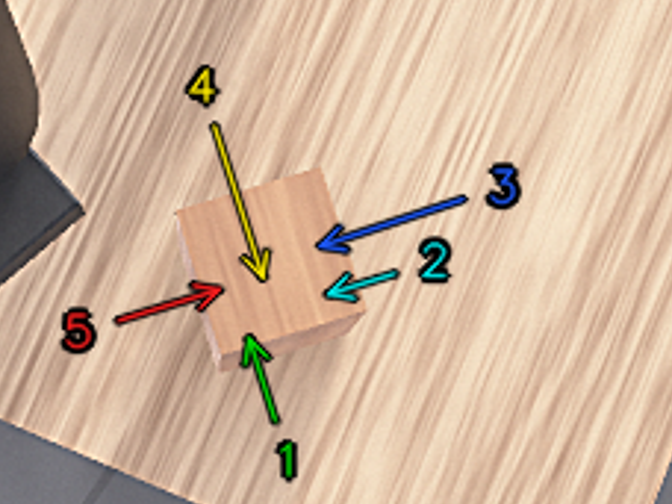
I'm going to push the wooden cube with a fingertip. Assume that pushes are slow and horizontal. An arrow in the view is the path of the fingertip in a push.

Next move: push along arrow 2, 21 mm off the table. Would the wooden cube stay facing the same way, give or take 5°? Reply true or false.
false
